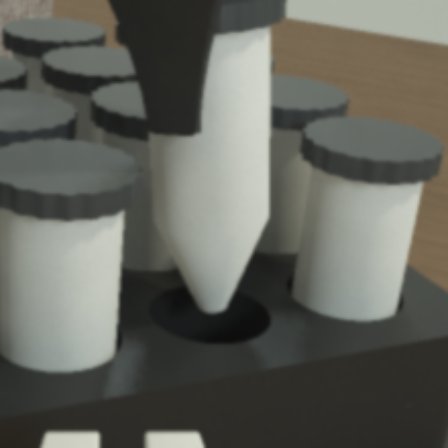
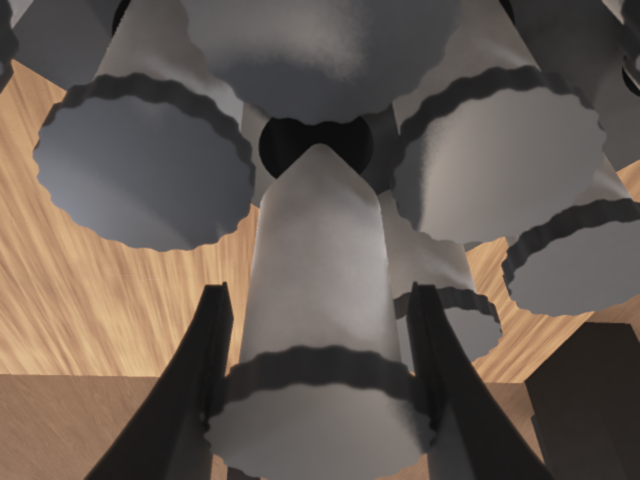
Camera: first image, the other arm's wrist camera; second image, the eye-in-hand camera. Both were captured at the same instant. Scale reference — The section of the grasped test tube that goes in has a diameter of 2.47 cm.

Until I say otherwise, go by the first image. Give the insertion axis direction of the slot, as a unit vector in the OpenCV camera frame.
[-0.06, 0.89, 0.45]
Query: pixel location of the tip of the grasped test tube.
[212, 306]
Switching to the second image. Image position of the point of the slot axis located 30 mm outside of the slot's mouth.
[320, 247]
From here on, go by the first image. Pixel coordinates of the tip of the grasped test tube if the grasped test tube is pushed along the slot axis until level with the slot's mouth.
[211, 311]
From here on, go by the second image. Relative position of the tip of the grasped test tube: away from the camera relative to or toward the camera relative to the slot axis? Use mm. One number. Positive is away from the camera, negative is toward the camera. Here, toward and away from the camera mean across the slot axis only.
0.2
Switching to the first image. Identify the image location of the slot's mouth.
[209, 313]
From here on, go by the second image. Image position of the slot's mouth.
[316, 150]
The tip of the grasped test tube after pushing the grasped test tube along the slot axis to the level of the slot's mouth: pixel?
[319, 150]
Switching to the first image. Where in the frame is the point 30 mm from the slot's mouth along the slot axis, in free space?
[224, 189]
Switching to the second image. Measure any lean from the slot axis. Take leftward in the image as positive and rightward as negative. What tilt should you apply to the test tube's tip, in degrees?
2°
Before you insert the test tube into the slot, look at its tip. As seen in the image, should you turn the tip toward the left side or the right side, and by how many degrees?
The left side, 2 degrees
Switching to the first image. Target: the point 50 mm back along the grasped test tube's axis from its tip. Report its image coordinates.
[208, 88]
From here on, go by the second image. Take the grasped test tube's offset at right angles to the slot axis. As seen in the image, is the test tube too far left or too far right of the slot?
Too far right
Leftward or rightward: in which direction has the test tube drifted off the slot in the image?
Rightward
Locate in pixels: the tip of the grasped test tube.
[320, 154]
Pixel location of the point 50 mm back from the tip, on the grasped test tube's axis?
[320, 326]
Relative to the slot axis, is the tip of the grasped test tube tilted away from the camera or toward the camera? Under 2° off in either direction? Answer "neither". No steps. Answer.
Away
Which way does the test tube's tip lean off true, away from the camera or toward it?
Away
